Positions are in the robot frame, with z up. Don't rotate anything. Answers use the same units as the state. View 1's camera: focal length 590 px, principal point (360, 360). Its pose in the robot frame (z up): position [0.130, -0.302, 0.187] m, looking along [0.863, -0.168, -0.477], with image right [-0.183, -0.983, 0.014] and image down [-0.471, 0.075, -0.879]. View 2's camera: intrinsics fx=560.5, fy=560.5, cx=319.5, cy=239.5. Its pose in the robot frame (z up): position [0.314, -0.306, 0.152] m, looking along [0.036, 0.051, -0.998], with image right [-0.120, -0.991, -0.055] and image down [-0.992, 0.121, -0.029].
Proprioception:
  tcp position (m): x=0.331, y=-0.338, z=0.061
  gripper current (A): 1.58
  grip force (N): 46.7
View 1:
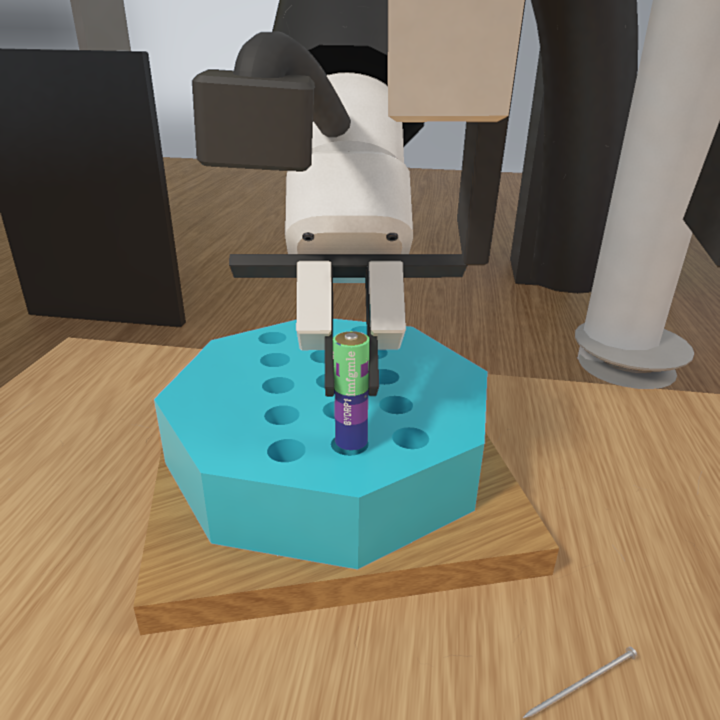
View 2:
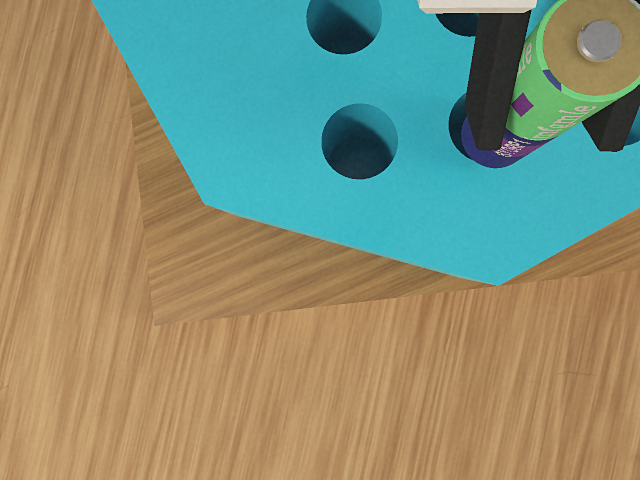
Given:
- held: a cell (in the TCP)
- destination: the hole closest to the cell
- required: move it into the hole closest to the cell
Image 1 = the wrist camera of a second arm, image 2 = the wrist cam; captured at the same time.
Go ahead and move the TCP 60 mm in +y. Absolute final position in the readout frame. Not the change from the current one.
x=0.331, y=-0.278, z=0.061
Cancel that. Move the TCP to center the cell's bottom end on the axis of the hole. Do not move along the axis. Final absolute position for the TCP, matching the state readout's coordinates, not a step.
x=0.334, y=-0.338, z=0.061
